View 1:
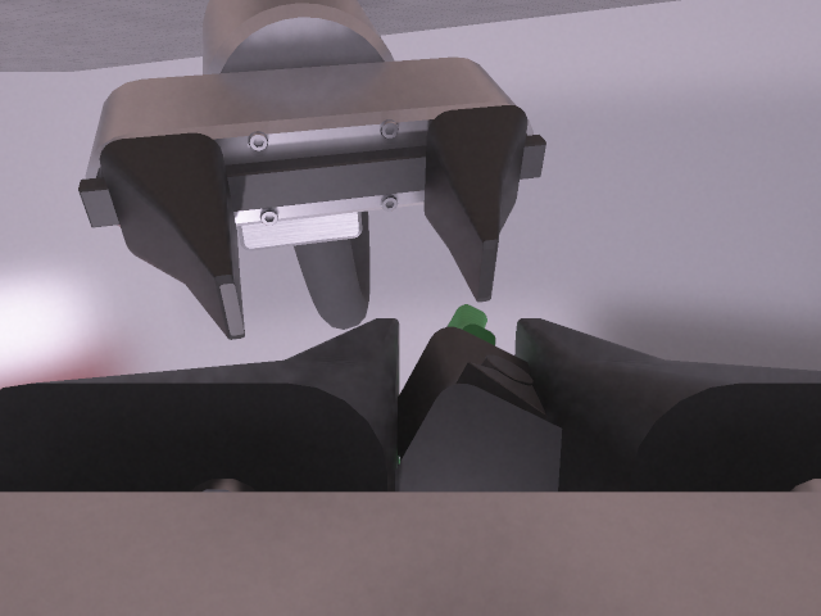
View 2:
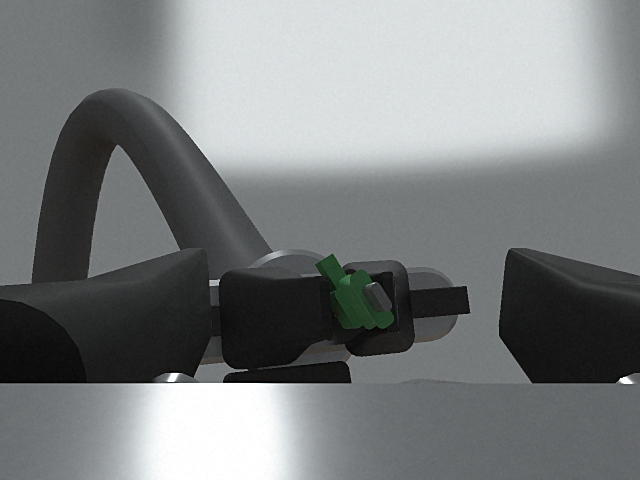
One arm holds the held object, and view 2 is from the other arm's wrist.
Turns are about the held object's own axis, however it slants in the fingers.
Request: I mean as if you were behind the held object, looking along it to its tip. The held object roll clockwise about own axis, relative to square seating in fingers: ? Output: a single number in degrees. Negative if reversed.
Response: 27
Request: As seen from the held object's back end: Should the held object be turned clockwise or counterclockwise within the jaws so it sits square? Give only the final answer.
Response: counterclockwise
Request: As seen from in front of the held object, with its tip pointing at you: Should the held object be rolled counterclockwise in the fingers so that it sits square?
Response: no
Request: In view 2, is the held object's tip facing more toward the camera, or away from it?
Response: toward
